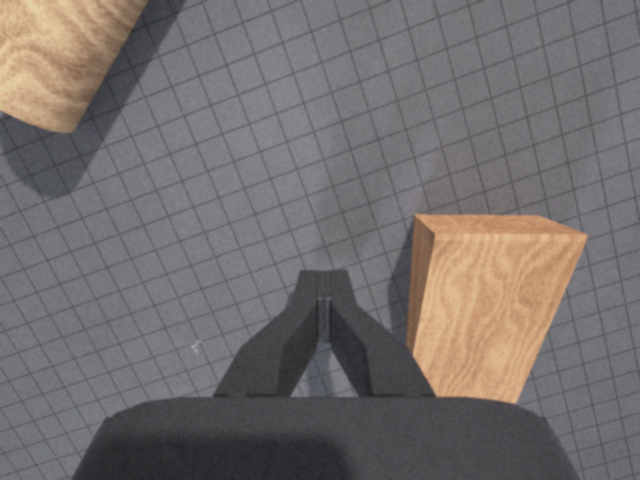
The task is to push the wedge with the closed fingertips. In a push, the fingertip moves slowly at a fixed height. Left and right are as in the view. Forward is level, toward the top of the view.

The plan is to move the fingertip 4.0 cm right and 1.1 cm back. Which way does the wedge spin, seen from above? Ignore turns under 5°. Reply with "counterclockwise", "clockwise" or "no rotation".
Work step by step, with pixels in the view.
The push goes from [323, 291] to [441, 321].
In the view, it goes mostly right.
The center of mass is at [478, 296].
The push's line passes below the center of mass.
Pushing right, below the center of mass, turns it counterclockwise.
Answer: counterclockwise

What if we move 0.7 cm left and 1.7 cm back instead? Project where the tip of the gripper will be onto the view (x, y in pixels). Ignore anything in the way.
[303, 338]

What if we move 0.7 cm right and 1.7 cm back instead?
[345, 337]

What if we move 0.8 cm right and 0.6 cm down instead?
[345, 285]
